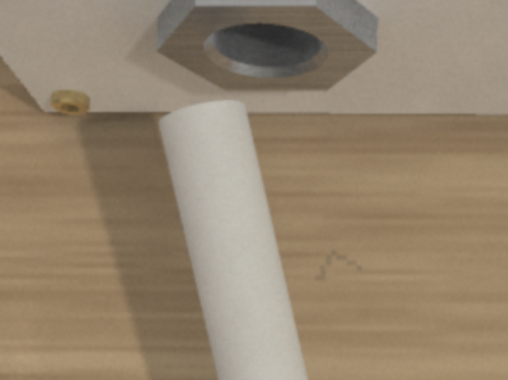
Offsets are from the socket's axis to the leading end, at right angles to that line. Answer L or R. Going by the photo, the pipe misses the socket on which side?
L
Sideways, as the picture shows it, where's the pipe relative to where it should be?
Too far left
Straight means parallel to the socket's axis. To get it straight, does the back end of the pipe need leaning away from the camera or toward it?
Toward the camera
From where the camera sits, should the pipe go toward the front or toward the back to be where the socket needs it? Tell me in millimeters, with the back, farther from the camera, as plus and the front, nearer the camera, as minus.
-1.4 mm
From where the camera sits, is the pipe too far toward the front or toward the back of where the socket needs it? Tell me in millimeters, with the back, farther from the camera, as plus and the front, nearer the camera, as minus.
+1.4 mm
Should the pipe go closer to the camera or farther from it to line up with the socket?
Closer
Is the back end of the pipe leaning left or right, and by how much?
Right, 15°
